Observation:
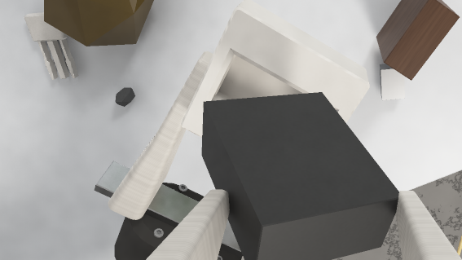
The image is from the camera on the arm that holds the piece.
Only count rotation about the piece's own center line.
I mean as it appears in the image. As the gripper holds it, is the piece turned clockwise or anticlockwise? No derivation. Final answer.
Clockwise

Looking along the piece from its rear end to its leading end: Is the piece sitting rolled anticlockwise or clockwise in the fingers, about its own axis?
Clockwise

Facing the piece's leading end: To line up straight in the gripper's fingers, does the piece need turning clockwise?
Yes
